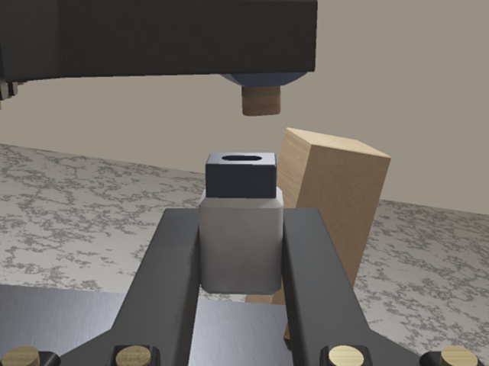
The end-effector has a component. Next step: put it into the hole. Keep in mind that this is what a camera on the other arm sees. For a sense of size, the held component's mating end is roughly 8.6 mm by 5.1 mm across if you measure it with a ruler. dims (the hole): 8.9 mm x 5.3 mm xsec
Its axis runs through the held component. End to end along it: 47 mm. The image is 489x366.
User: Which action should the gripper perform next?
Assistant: Twist the component 18° clockwise, as seen from its back end. Shift the component 4.2 mm left and 5.9 mm toward the camera. Then guide it straight in.
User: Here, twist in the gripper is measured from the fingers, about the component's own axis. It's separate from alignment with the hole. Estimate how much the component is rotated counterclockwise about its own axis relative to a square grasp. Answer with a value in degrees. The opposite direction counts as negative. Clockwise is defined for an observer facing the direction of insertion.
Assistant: -2
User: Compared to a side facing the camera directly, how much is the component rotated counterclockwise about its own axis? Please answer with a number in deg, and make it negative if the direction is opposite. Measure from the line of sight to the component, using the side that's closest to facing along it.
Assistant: 18
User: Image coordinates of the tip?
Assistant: x=261, y=114
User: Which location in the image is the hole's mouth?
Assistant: x=241, y=158
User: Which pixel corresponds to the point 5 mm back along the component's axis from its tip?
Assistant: x=261, y=91
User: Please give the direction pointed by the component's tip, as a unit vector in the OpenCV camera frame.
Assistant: [0.03, 0.96, 0.27]
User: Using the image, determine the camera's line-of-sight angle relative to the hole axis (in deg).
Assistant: 77
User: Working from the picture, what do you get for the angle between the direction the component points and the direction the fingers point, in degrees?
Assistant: 88
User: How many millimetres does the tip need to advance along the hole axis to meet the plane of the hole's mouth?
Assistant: 8.8 mm
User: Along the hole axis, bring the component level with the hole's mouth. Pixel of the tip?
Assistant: x=261, y=152
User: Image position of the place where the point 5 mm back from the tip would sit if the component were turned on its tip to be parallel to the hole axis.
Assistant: x=261, y=91
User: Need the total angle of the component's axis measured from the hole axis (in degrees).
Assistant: 2
